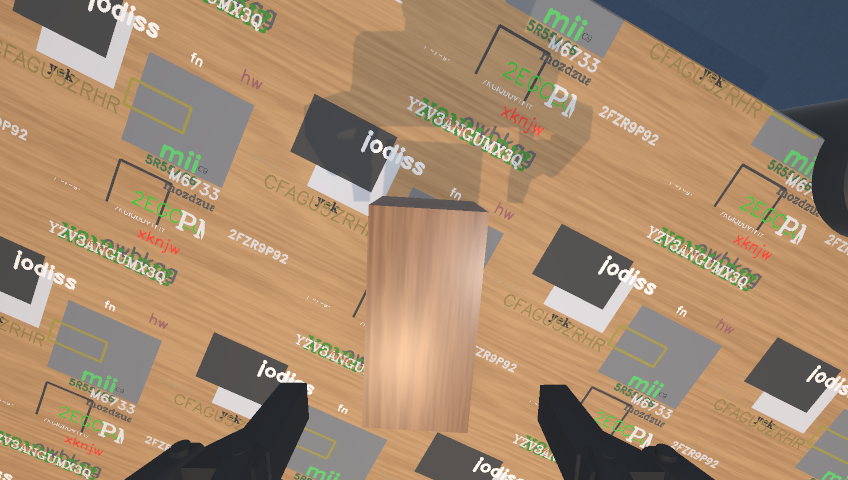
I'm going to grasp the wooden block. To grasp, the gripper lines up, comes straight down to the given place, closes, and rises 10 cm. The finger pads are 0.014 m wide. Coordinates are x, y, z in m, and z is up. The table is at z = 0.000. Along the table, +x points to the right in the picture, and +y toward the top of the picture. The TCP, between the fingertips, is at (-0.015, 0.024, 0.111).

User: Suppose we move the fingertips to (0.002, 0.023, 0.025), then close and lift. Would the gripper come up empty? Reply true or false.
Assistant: true
